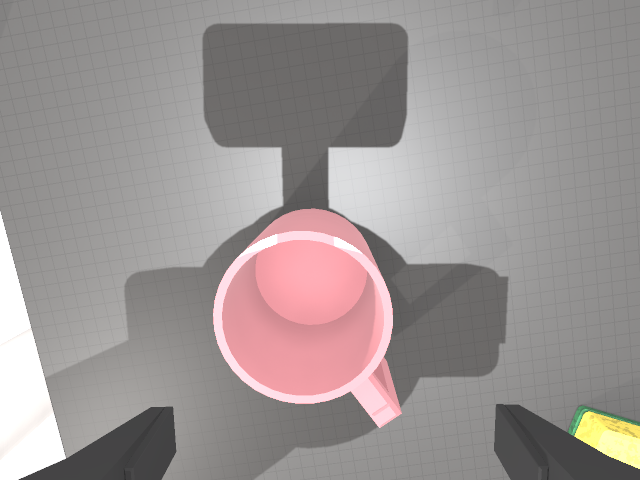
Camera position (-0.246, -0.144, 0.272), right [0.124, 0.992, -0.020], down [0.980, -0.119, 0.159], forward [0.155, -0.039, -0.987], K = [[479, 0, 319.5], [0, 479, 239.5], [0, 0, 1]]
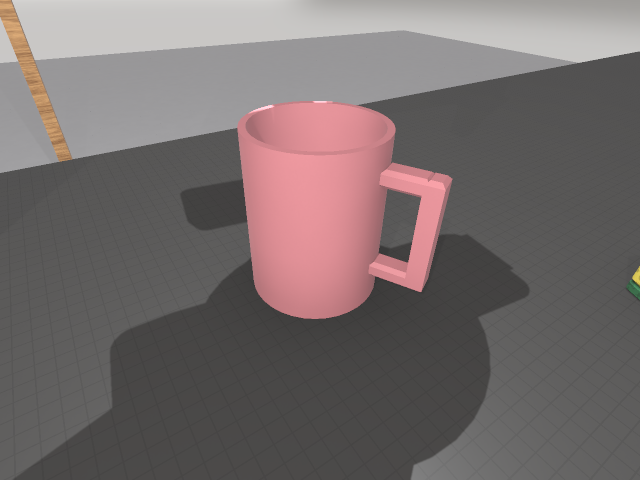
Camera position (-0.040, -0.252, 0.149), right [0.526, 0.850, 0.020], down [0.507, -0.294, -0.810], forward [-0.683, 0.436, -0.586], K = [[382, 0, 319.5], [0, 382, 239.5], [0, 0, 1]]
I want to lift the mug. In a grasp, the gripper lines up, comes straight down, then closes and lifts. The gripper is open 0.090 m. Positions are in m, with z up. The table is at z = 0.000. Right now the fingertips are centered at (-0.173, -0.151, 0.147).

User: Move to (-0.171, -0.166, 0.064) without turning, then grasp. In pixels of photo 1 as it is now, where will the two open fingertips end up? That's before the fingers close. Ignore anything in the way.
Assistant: (203, 335) and (400, 333)

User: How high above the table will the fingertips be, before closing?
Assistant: 0.064 m

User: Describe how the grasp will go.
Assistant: It's held firmly, and lifts cleanly.
